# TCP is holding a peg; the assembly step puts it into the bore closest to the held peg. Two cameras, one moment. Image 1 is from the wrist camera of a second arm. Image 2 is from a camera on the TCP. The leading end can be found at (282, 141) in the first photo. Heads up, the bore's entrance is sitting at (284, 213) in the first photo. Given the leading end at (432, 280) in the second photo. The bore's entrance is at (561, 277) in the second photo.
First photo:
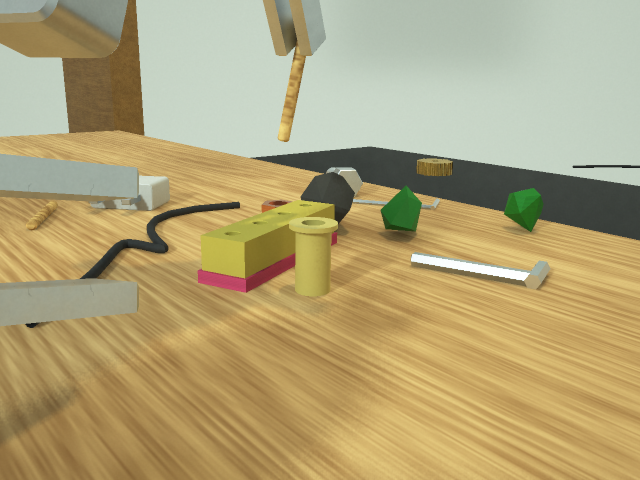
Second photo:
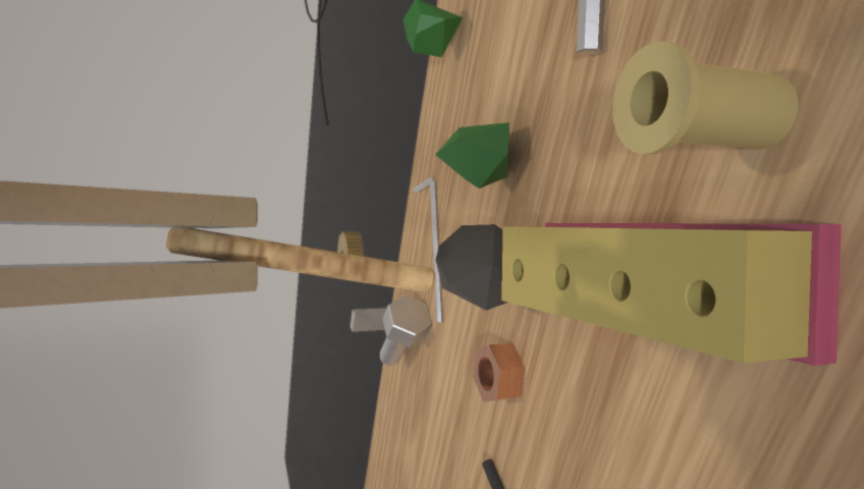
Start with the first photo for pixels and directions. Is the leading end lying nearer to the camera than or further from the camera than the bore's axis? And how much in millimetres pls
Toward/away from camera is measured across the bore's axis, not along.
1.2 mm nearer
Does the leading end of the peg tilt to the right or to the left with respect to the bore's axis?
Left
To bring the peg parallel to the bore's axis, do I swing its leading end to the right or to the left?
Right
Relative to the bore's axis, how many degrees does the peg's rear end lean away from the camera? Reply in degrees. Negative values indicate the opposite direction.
1
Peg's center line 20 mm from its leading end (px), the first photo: (291, 99)
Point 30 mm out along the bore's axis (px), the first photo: (284, 152)
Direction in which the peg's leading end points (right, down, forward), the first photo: [-0.21, 0.95, 0.24]
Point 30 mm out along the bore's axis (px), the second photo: (453, 279)
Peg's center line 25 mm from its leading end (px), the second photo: (324, 263)
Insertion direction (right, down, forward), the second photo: [0.93, 0.00, 0.37]
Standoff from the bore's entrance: 35.8 mm
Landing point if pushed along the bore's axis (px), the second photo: (564, 277)
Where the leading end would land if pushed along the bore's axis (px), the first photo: (283, 213)
